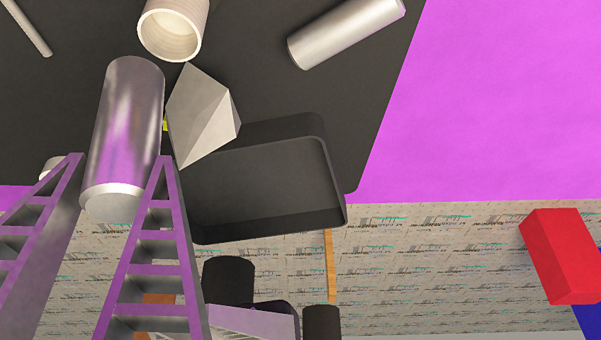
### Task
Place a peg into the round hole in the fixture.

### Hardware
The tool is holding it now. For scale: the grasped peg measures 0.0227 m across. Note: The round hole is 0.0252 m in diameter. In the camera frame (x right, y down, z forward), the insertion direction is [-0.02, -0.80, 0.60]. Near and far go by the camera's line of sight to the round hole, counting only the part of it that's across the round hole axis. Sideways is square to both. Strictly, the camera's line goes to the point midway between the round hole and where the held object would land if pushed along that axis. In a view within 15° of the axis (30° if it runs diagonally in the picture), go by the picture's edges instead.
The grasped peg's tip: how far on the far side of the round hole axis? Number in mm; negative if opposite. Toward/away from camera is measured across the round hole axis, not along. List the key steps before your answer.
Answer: Tip at (136, 75), round hole at (169, 37)
Gap along the axis ≈ 25.3 mm
Pushed straight in, it lands at (149, 39)
Its miss has a component of 10.0 px away from the camera
Scale that way ≈ 1.75 px/mm
Offset = 10.0 / 1.75 = 5.7 mm
Answer: 5.7
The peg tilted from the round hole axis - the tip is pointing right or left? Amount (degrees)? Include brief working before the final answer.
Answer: Tip at (136, 75)
50 mm back along its center line: (123, 169)
If it were straight, that would be at (103, 170)
The difference has a component of 19.3 px right
At about 3.22 px/mm, that's 19.3 / 3.22 = 6.0 mm
Its tail end leans asin(6.0 / 50) = 7° that way, so its tip points left
Answer: left, 7°
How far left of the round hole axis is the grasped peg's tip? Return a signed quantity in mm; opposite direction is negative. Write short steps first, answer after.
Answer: Tip at (136, 75), round hole at (169, 37)
Gap along the axis ≈ 25.3 mm
Pushed straight in, it lands at (149, 39)
Its miss has a component of 18.3 px left
Scale that way ≈ 2.4 px/mm
Offset = 18.3 / 2.4 = 7.6 mm
Answer: 7.6
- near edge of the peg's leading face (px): (141, 58)
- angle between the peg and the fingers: 11°
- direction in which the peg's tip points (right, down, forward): [-0.16, -0.79, 0.59]
